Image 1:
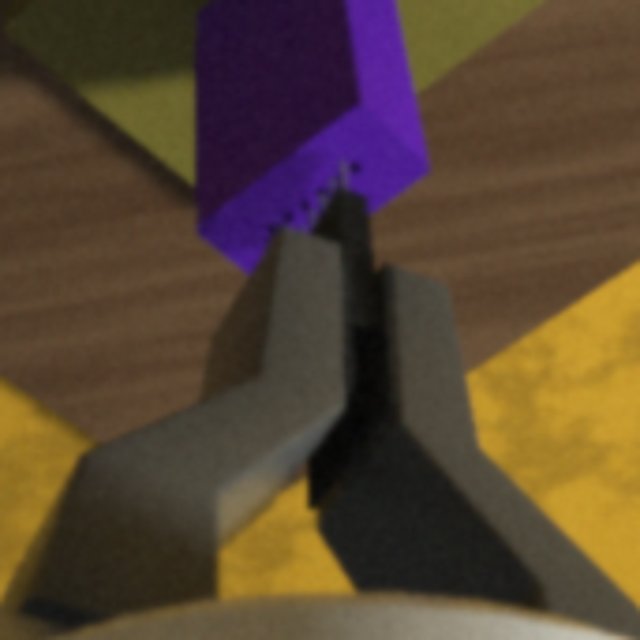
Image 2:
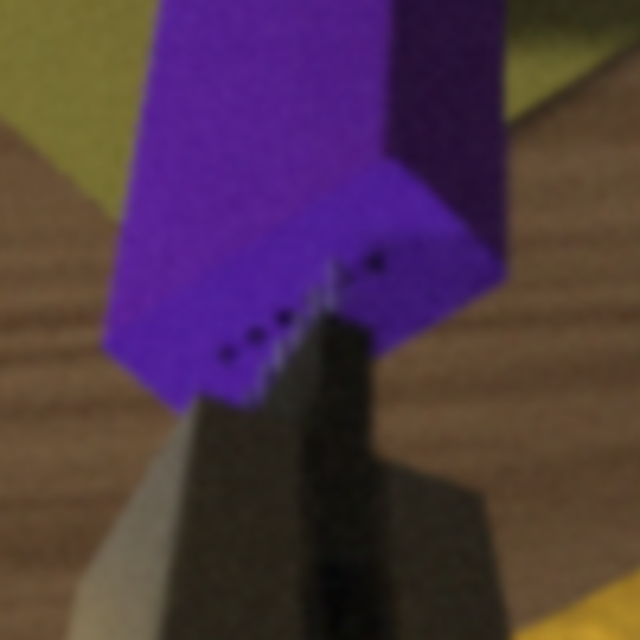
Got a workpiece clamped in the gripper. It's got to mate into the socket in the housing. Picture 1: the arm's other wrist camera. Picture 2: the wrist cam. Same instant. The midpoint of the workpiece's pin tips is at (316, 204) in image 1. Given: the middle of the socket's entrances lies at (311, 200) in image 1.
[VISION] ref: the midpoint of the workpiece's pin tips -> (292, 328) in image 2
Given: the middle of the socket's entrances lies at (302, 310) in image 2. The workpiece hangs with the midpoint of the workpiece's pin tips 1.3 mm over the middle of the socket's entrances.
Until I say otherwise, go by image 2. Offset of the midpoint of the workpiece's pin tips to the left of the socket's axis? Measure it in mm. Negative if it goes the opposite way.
0.5
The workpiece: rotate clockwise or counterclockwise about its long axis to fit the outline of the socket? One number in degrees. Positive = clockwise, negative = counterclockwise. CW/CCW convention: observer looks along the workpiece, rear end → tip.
23
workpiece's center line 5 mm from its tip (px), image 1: (318, 232)
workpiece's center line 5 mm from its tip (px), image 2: (290, 380)
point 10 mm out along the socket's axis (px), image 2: (293, 414)
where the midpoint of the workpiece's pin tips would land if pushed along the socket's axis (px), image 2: (293, 315)
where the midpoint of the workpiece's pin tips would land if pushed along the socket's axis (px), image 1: (316, 196)
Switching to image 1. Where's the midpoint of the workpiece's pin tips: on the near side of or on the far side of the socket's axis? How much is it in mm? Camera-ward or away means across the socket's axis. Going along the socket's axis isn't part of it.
near side, 0.4 mm
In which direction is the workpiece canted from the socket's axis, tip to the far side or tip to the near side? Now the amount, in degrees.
0 degrees
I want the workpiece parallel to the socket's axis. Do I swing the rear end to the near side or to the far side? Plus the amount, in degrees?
0 degrees
